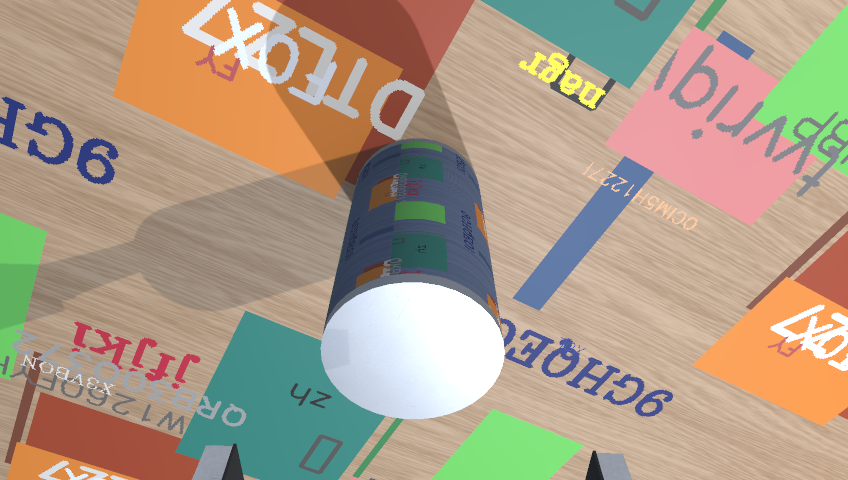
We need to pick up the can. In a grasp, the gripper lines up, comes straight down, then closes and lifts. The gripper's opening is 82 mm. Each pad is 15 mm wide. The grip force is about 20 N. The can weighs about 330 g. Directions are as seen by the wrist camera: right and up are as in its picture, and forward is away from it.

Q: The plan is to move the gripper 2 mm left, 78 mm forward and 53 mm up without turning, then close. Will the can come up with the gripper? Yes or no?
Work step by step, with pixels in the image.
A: Open fingertips: (300, 240) and (523, 245)
Their height above the table: 97 mm
Way in: clear.
The fingers overlap it by 25 mm from their tips.
They meet a corner or a slope.
That's too steep for friction to hold.
Answer: No

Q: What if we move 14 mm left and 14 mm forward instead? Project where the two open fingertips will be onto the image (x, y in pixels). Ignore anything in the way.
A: (205, 445) and (520, 451)

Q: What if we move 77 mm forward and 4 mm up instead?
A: (305, 375) and (529, 380)

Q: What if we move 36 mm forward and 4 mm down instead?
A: (278, 433) and (553, 438)

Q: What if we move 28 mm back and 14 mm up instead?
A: (196, 446) and (627, 454)
